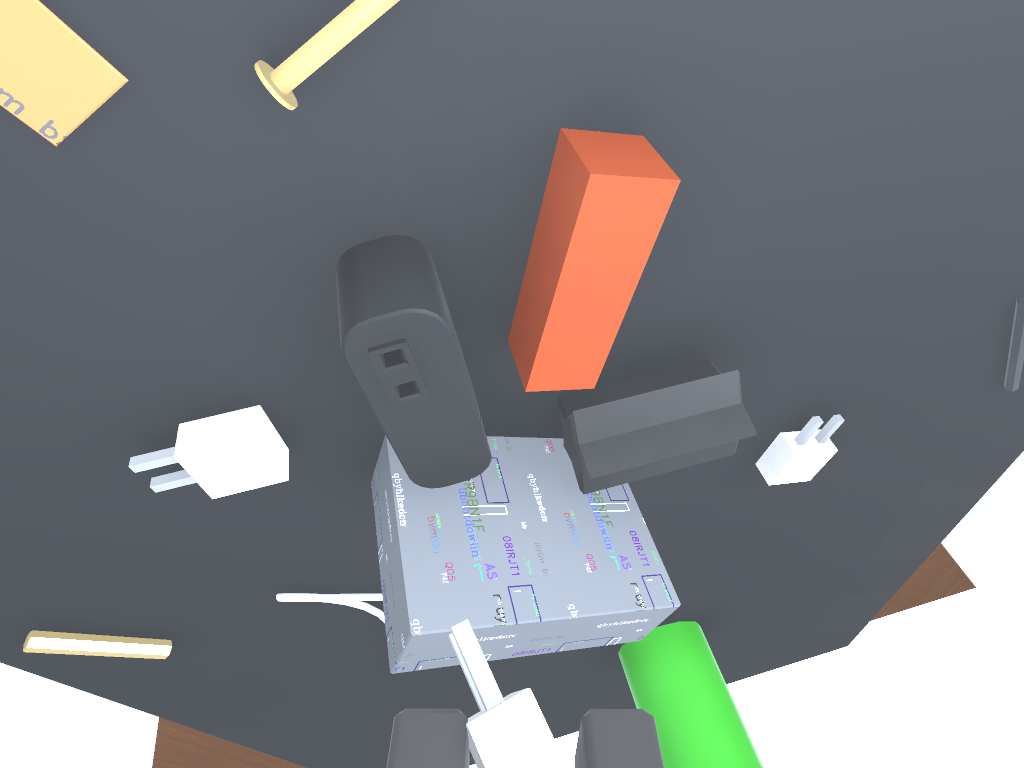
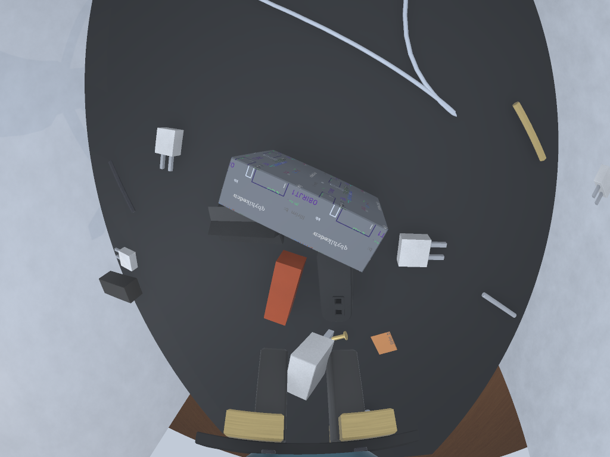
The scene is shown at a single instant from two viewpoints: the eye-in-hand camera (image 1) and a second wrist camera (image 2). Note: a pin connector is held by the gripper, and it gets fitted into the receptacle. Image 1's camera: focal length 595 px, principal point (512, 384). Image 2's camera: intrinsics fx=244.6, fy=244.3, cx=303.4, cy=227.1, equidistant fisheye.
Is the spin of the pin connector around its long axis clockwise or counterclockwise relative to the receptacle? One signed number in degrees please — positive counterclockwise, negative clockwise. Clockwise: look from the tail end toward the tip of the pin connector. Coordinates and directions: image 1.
-12
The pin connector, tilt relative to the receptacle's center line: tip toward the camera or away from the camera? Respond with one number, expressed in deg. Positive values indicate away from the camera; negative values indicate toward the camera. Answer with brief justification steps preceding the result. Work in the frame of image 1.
If it were straight, the pin connector would be seen about 70° from end-on
It's seen about 85° from end-on
Its tail end leans 85 - 70 = 15° away from the camera, so its tip points toward the camera
Answer: -15
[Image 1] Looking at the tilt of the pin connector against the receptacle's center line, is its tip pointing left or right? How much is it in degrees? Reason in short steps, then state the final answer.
Tip at (457, 628)
20 mm back along its center line: (500, 725)
If it were straight, that would be at (476, 732)
The difference has a component of 25.8 px right
At about 5.22 px/mm, that's 25.8 / 5.22 = 4.9 mm
Its tail end leans asin(4.9 / 20) = 14° that way, so its tip points left
Answer: left, 14°
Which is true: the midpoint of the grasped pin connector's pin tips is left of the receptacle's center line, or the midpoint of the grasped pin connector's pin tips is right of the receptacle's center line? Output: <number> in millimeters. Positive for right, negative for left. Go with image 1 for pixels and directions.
3.3
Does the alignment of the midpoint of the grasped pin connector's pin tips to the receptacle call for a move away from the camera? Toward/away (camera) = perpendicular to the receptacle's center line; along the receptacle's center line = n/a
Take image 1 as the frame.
no
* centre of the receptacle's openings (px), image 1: (400, 376)
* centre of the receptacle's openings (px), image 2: (338, 307)
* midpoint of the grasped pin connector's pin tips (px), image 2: (328, 340)
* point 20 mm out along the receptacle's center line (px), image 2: (336, 323)
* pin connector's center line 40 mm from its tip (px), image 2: (300, 377)
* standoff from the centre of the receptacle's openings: 57.3 mm
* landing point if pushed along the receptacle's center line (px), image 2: (337, 288)
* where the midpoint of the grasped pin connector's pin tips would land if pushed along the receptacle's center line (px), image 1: (420, 421)
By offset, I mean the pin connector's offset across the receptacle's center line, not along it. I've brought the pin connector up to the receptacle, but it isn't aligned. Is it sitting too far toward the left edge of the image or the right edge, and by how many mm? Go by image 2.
The left edge, 3.0 mm
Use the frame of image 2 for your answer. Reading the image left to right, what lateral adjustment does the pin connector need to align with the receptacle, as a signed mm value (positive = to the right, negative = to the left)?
+3.0 mm
